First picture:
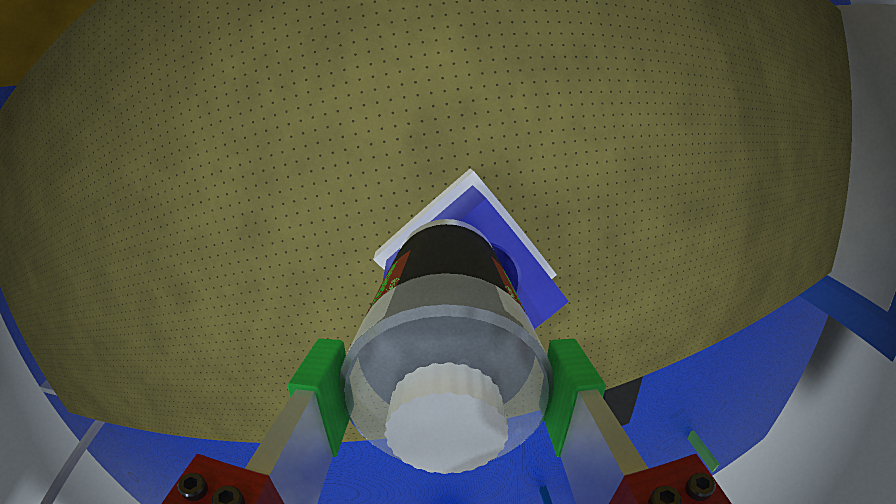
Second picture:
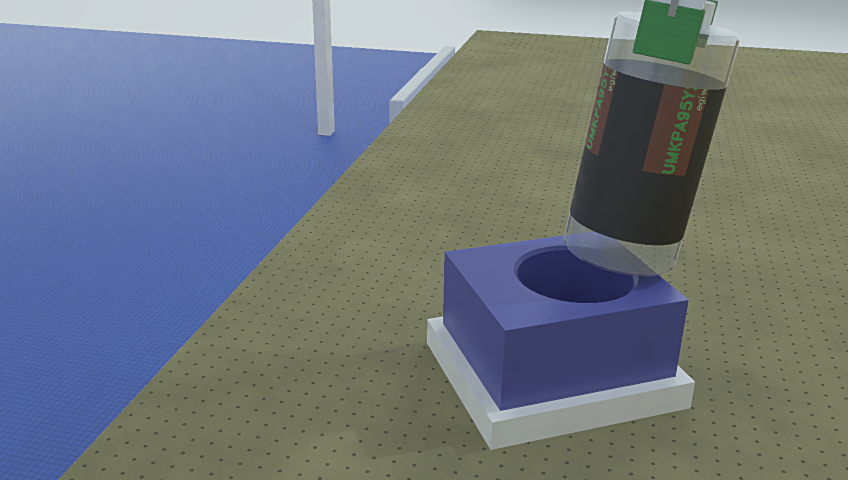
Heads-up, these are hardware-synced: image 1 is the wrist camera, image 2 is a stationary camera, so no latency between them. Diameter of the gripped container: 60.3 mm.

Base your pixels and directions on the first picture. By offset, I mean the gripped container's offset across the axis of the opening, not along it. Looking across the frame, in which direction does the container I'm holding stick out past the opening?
To the left.

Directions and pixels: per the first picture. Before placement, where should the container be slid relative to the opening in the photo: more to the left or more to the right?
It should be slid more to the right.

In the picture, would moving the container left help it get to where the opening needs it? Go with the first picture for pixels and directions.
No

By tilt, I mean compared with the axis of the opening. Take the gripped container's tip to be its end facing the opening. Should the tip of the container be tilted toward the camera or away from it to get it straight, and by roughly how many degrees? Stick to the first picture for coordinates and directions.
Toward the camera, 7°

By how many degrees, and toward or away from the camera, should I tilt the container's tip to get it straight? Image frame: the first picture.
7 degrees, toward the camera.

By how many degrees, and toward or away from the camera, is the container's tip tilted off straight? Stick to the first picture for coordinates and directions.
7 degrees, away from the camera.

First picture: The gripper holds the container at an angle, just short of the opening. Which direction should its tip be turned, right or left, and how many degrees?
Left, 4 degrees

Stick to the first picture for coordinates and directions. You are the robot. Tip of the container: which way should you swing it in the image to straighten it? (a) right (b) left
b

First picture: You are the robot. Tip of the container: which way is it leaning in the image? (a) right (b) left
a

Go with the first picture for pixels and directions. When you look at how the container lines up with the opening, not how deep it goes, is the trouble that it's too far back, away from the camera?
No

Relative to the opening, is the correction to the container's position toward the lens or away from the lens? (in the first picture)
Away from the lens

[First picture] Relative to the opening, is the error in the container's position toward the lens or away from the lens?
Toward the lens
